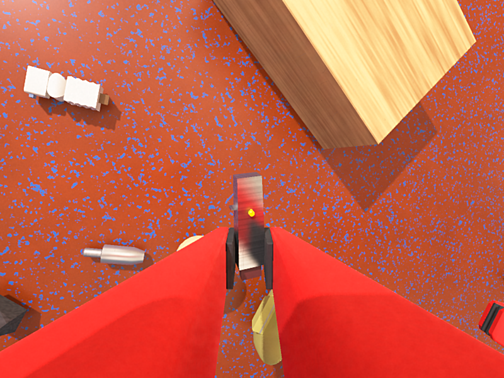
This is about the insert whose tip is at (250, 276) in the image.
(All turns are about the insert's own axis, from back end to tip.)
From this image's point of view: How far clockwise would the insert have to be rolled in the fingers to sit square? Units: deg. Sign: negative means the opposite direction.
18
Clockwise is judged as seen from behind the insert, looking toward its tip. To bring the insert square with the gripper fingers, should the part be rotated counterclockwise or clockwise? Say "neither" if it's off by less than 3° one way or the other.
clockwise
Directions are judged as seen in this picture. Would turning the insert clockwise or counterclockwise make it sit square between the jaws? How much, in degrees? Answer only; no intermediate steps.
18° clockwise
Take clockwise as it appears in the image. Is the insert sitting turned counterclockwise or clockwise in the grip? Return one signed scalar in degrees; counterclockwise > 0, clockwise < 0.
18
